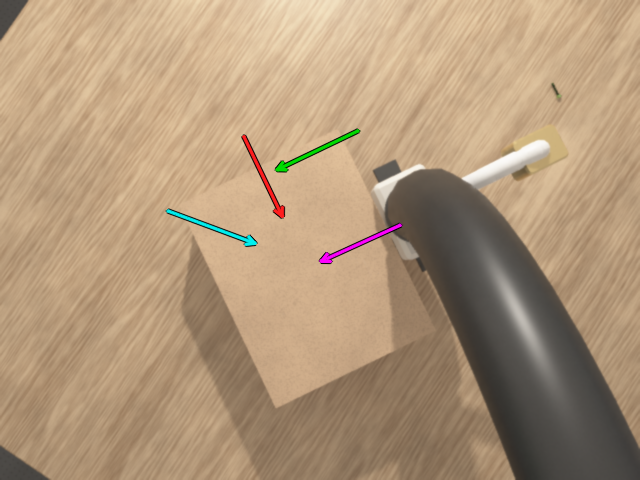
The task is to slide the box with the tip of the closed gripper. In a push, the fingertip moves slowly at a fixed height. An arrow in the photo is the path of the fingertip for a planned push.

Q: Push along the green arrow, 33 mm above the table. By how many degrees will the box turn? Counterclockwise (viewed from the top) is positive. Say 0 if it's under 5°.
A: 25

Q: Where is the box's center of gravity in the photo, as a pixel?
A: (307, 267)
